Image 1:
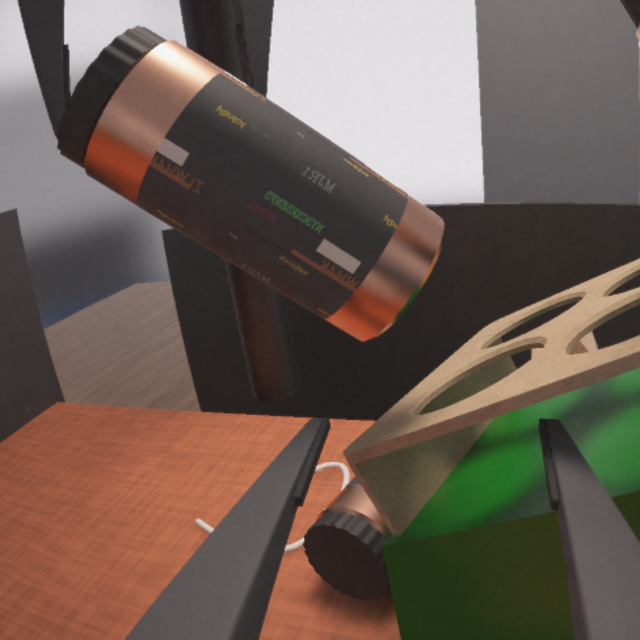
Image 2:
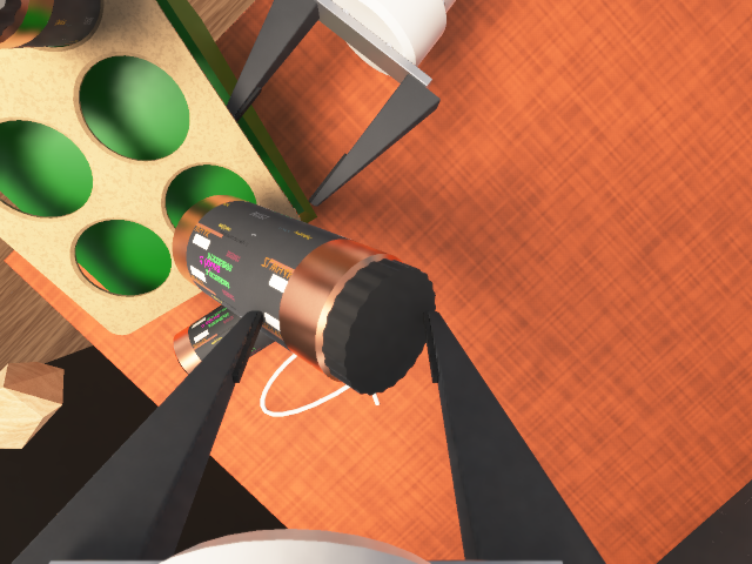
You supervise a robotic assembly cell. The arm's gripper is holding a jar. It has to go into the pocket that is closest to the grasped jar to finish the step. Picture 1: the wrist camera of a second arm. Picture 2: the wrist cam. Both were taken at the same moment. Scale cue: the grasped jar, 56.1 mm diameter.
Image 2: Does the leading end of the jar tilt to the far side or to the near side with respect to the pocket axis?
Far side
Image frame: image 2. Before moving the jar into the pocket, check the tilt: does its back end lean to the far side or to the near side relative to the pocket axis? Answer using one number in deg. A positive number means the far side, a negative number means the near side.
-13.4
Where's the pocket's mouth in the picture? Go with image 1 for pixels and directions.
(476, 374)
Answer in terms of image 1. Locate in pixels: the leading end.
(401, 279)
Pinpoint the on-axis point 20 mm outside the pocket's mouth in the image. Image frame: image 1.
(452, 329)
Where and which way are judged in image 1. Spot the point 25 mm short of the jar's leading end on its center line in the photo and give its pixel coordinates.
(347, 244)
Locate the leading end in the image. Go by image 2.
(219, 242)
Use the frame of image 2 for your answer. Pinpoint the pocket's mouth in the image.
(212, 209)
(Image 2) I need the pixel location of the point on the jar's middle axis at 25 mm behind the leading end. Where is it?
(242, 254)
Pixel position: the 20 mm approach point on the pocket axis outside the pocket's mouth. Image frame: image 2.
(209, 219)
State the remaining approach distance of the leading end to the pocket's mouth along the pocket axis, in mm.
46.0 mm
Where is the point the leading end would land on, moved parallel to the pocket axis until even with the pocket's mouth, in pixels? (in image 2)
(223, 214)
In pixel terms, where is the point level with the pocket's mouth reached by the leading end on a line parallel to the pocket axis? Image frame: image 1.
(458, 383)
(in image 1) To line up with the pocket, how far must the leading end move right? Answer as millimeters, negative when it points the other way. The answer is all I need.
8.0
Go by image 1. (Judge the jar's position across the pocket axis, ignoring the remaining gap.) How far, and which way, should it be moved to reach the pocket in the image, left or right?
8.0 mm right
